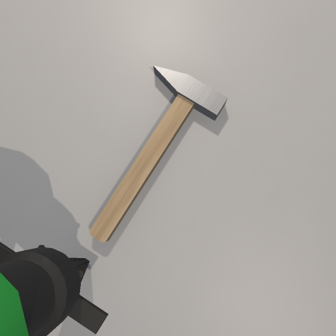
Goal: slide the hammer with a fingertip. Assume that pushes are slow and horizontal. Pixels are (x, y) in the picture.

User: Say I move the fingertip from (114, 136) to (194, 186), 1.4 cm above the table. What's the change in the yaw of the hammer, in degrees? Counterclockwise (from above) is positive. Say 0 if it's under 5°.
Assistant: 44
